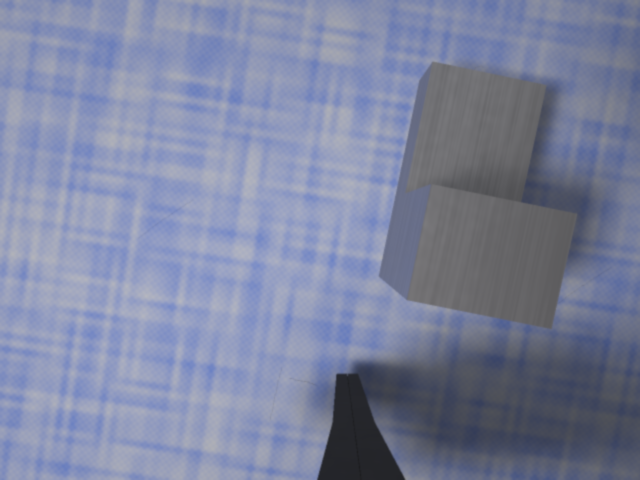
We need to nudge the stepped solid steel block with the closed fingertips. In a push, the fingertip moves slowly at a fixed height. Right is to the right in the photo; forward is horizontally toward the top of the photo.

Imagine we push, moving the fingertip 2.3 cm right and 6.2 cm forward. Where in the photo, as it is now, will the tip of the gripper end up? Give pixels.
(409, 220)

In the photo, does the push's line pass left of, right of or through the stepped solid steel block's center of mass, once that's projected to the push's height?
Left of it

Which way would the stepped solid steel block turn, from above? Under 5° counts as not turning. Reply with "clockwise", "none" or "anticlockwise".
clockwise
